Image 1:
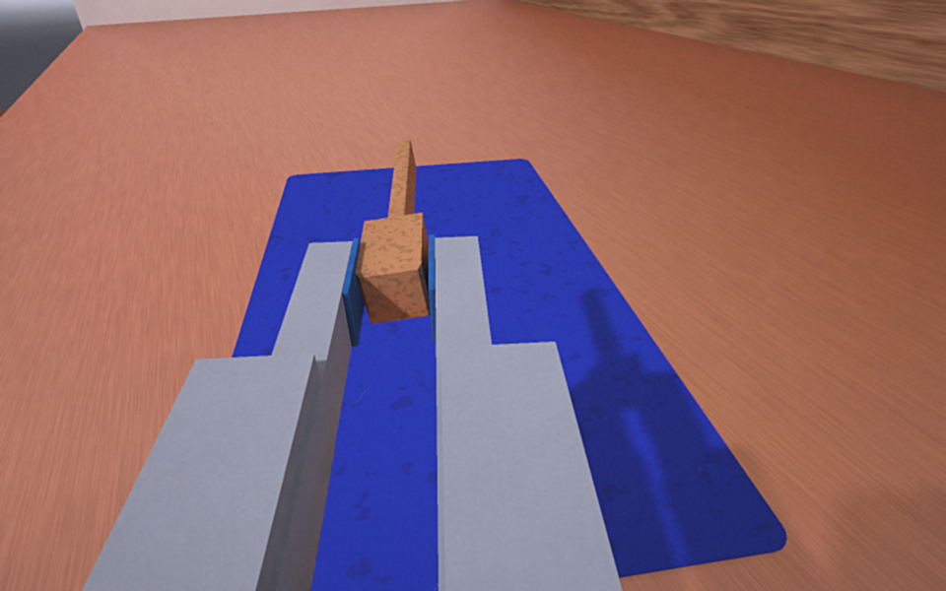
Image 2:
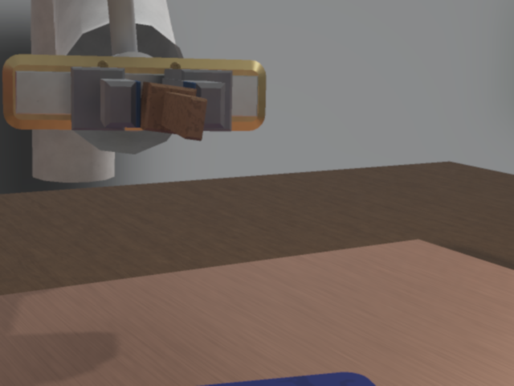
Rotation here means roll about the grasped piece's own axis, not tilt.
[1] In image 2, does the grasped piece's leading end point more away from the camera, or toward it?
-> Toward
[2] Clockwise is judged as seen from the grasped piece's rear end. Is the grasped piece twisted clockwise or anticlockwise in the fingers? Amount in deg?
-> Anticlockwise, 7°
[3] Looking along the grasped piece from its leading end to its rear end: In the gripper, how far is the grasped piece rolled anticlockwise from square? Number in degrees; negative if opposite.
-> -7
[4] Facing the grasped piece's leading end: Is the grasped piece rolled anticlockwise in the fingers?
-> No
